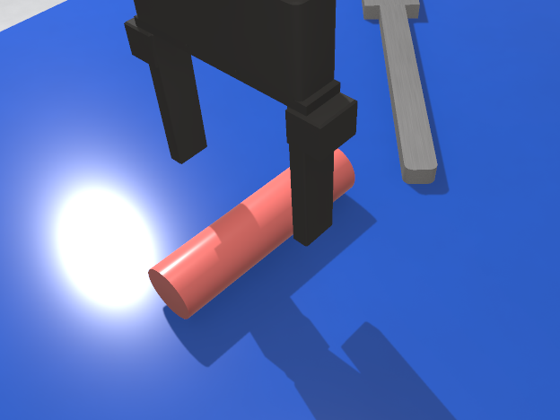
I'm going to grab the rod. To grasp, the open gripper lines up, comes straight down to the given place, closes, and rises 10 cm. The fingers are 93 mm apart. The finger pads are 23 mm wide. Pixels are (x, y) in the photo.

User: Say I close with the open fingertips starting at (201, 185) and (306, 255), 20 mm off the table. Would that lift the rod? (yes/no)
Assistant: yes
